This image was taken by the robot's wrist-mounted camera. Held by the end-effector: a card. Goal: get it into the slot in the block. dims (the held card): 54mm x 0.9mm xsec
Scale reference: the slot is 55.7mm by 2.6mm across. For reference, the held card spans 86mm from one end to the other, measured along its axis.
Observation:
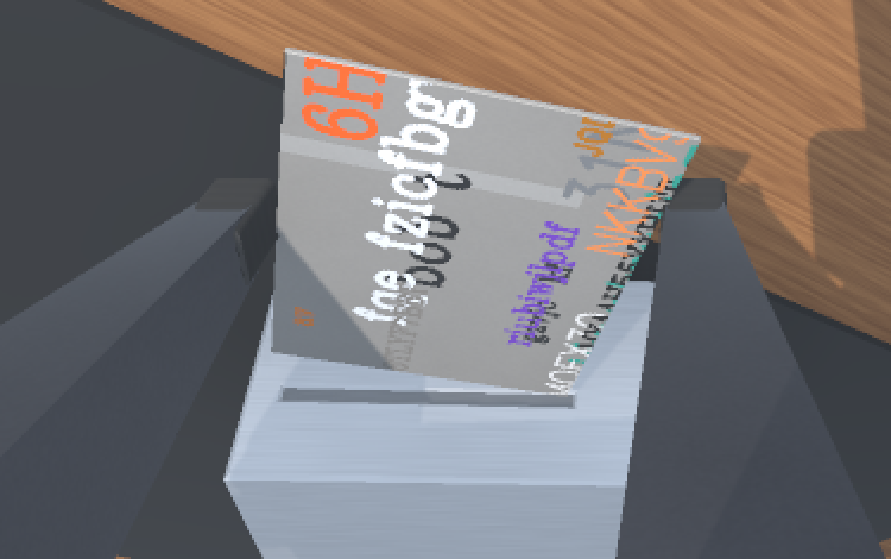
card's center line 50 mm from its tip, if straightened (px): [399, 216]
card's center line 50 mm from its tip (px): [462, 236]

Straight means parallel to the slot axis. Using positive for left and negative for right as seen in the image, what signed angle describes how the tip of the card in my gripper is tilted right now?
10°

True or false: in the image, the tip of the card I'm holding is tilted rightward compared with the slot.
False
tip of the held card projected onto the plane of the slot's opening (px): [428, 405]

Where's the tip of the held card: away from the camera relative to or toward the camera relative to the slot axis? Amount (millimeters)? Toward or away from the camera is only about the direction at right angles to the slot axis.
toward, 1.9 mm

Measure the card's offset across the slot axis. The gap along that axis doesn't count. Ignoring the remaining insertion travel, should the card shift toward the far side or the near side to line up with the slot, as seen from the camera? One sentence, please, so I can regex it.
It should shift toward the far side.
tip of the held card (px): [423, 373]
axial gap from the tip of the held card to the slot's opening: 13.0 mm
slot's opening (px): [430, 396]
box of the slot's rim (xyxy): [280, 386, 574, 405]
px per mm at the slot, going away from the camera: 4.6

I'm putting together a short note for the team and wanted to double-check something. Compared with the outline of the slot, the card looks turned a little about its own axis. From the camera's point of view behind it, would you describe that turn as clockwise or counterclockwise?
Clockwise

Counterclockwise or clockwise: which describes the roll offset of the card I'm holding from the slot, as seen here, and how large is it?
Clockwise, 2°.

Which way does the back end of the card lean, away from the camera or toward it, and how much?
Toward the camera, 6 degrees.

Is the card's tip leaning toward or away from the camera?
It's leaning away from the camera.
